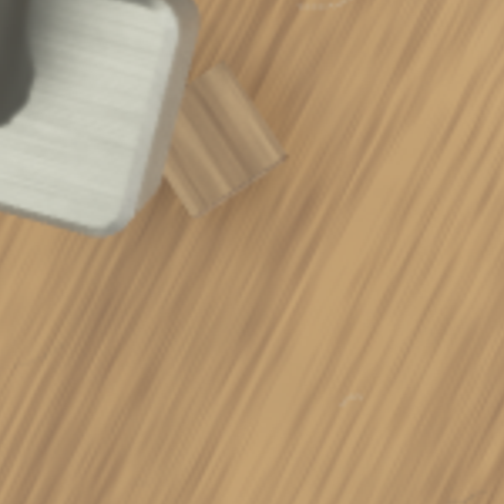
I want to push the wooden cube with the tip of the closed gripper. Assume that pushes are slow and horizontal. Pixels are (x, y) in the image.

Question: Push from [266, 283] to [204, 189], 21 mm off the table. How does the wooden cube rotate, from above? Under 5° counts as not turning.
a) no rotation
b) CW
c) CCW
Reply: b
